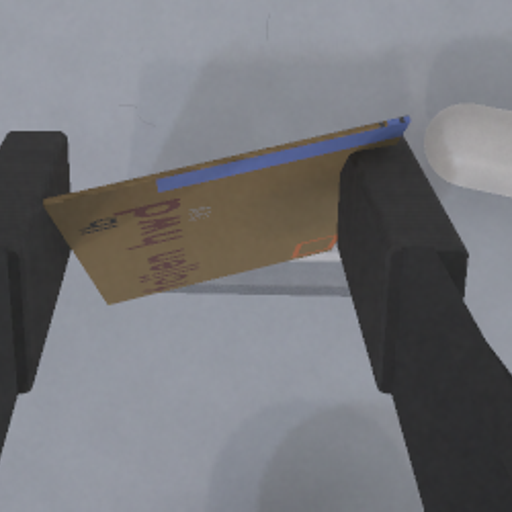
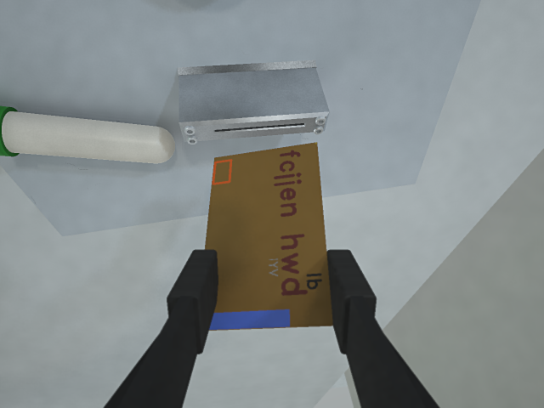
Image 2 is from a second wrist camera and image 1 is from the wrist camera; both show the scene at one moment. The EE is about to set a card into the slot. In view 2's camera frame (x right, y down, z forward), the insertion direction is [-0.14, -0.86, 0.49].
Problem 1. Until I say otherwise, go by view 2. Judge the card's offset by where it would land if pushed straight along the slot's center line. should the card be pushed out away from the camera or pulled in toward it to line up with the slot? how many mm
pushed out away from the camera, 18 mm
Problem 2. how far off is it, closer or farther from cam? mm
closer, 18 mm
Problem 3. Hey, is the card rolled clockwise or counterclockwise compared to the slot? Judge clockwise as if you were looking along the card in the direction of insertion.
counterclockwise
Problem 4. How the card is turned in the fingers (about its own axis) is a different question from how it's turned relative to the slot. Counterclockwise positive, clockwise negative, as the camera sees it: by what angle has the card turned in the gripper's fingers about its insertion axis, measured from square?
13°
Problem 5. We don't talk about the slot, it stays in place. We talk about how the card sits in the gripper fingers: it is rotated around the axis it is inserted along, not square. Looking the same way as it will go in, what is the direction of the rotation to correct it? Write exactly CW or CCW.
CW
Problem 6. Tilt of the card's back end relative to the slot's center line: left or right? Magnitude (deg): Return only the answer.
left, 8°
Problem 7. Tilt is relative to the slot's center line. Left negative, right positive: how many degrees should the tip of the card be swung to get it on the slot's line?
-8°
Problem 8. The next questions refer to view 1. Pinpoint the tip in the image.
(220, 275)
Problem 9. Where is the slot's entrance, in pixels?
(229, 230)
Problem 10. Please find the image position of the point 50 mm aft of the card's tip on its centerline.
(225, 222)
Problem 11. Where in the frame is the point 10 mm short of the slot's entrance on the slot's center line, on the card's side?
(225, 222)
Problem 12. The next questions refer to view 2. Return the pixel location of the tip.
(264, 150)
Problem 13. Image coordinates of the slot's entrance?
(260, 128)
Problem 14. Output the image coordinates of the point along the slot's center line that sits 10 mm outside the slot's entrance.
(262, 140)
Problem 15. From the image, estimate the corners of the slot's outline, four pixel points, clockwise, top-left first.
(215, 130), (303, 124), (303, 125), (216, 132)
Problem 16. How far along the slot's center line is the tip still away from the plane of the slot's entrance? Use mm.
32 mm
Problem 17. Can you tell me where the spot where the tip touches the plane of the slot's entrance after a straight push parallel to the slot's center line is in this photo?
(256, 106)
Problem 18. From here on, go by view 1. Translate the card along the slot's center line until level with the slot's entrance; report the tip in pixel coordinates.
(235, 296)
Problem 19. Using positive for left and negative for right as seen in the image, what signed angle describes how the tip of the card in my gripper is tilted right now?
8°
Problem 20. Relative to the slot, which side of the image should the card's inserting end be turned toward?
Right
